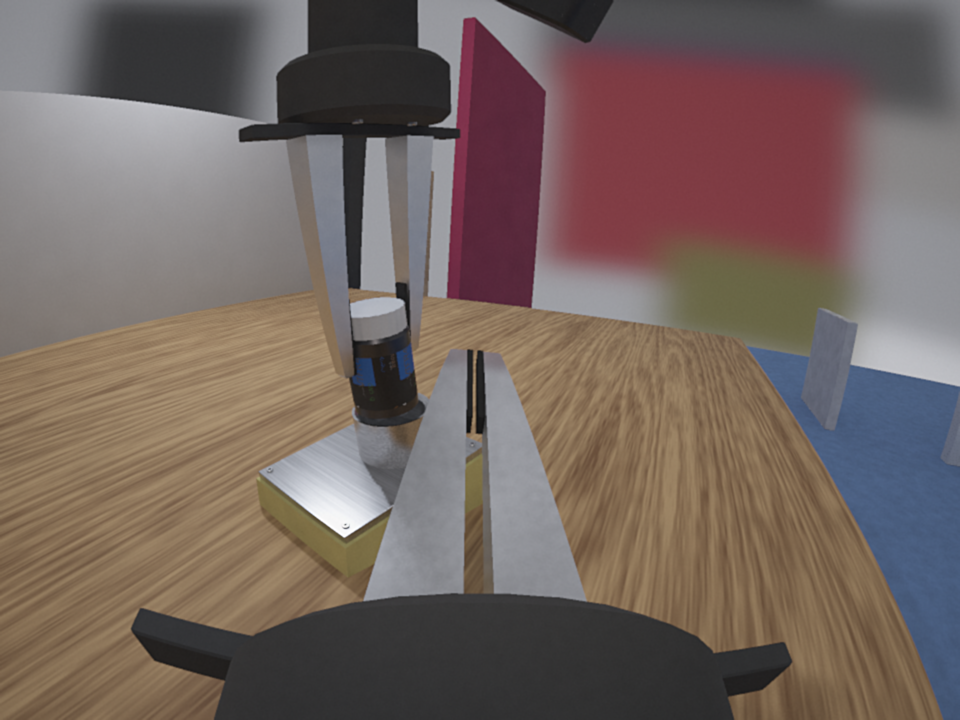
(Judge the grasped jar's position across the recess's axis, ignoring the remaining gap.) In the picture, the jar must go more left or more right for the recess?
More right
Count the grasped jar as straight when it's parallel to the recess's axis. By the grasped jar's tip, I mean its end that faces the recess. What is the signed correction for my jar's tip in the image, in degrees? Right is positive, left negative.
-2°
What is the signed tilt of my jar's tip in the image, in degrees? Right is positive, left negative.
2°
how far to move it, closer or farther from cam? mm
farther, 4 mm
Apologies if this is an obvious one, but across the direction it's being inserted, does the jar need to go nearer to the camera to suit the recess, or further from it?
further
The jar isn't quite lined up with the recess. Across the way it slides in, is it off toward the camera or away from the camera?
toward
